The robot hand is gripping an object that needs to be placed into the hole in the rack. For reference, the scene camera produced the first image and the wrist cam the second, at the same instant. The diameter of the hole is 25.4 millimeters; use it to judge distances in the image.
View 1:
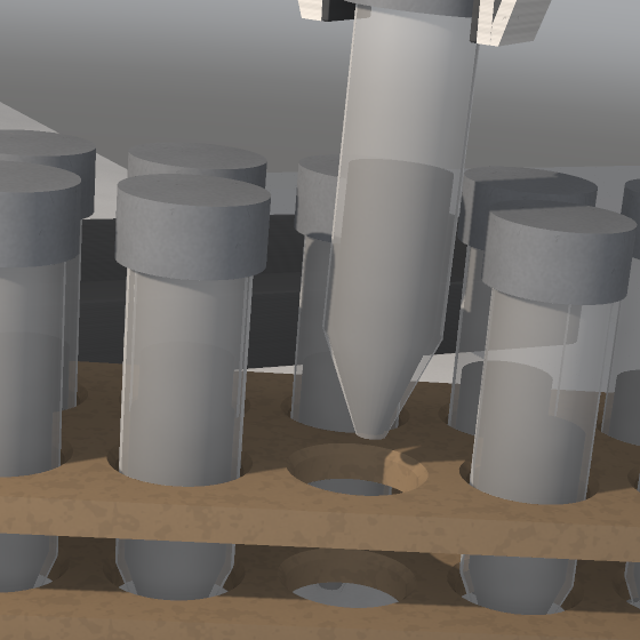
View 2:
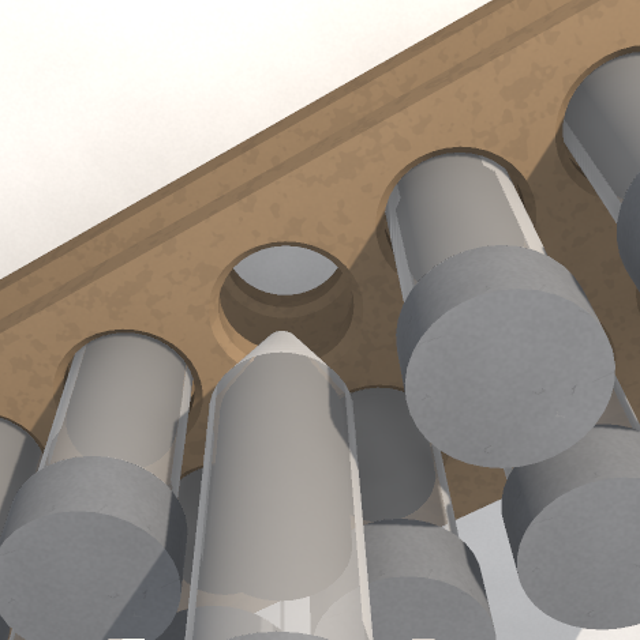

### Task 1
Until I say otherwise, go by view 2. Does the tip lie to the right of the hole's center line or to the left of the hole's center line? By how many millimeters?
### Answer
1 mm left
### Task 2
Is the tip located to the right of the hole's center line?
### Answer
no
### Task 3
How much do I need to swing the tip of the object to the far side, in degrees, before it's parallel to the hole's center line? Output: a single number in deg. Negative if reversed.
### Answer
2
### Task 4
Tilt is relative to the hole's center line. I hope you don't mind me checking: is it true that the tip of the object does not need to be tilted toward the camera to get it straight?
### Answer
Yes
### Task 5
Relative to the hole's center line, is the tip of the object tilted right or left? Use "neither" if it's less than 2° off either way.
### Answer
neither
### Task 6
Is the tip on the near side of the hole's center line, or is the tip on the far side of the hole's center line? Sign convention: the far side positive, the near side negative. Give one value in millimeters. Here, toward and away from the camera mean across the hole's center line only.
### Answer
3
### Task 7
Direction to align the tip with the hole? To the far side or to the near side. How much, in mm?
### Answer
3 mm to the near side
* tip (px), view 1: [370, 434]
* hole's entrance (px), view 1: [357, 468]
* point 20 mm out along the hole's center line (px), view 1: [365, 374]
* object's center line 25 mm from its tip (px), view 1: [384, 315]
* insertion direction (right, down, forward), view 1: [-0.09, 0.94, 0.32]
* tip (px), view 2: [282, 344]
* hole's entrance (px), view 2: [286, 311]
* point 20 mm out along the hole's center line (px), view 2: [286, 366]
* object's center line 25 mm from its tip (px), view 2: [281, 425]
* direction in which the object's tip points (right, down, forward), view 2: [0.00, -0.47, 0.88]
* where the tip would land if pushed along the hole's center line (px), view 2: [281, 327]
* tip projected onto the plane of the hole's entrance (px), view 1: [367, 464]
